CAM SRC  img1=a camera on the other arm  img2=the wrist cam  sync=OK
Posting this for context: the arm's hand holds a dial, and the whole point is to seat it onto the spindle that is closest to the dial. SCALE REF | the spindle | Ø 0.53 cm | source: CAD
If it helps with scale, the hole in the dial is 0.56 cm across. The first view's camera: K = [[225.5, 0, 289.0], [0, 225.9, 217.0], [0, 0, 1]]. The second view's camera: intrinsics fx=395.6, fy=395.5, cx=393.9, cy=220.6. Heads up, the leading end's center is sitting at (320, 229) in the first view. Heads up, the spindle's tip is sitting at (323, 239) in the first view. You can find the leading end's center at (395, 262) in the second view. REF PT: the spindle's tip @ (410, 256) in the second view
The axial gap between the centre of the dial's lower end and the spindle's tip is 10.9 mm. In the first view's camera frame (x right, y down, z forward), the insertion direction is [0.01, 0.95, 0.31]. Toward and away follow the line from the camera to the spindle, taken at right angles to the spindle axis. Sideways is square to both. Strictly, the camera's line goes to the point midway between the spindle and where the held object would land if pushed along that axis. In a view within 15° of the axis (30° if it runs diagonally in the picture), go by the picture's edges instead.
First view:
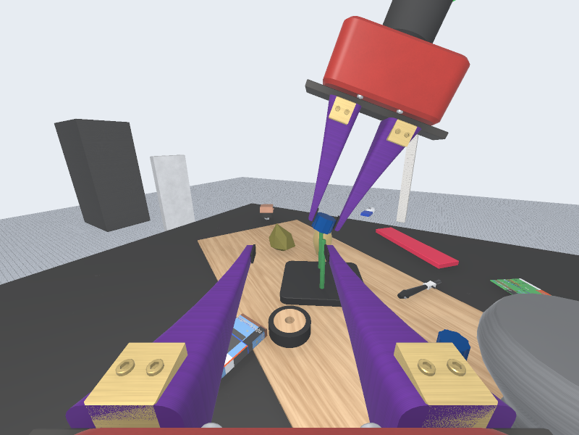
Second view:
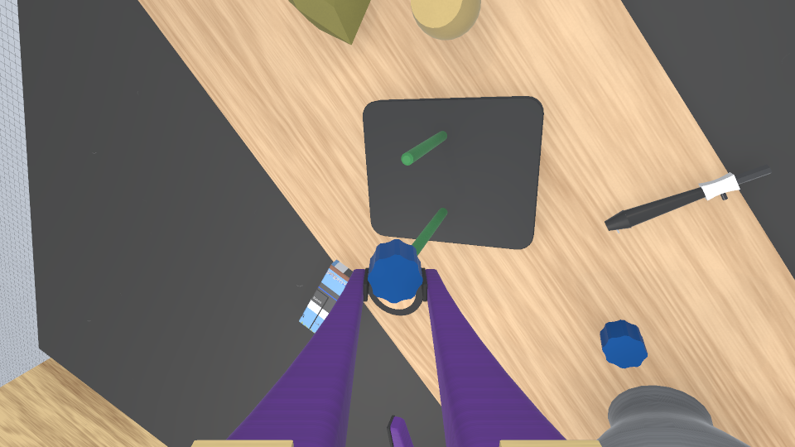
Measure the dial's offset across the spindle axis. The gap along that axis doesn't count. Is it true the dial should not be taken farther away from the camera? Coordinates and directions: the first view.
Yes
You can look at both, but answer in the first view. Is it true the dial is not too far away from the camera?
No
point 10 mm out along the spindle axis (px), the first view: (323, 230)
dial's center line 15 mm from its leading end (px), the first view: (326, 216)
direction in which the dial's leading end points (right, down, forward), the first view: [-0.34, 0.89, 0.31]
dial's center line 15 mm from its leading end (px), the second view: (395, 279)
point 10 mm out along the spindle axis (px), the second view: (402, 265)
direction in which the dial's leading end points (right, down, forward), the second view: [0.00, -0.35, 0.94]
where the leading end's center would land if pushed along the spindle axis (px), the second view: (403, 251)
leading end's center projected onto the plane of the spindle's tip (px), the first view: (320, 238)
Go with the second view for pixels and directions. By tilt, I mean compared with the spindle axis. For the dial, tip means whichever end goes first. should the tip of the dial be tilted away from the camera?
no
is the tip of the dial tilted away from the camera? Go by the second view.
yes
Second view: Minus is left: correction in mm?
4 mm
